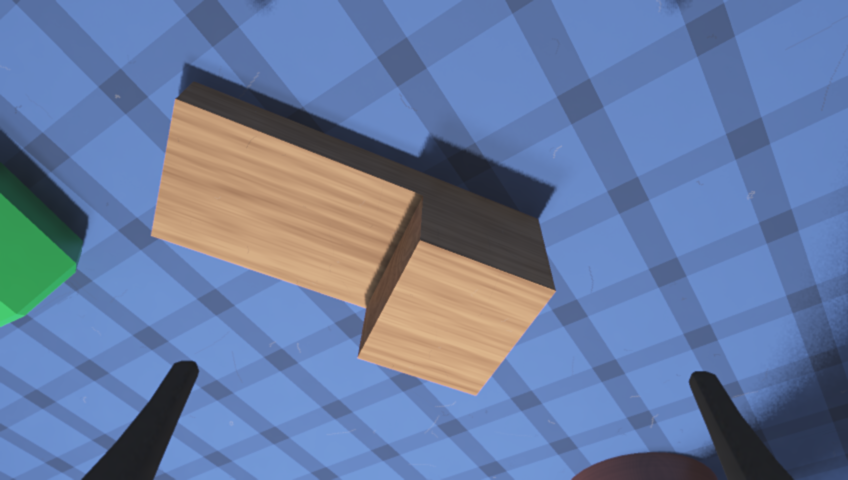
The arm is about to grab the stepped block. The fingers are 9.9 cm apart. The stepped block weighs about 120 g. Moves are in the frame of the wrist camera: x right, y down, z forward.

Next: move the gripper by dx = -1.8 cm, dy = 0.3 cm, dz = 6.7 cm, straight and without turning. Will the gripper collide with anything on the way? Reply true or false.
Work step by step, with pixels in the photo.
Path of the gripper's tip: (440, 372) to (379, 332)
Height above the table: 10.6 cm to 5.5 cm
Nothing is in the way.
Answer: false

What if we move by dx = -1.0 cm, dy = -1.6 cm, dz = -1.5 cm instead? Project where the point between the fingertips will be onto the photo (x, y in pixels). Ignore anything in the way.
(384, 299)

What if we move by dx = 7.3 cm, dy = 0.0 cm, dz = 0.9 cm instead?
(775, 362)
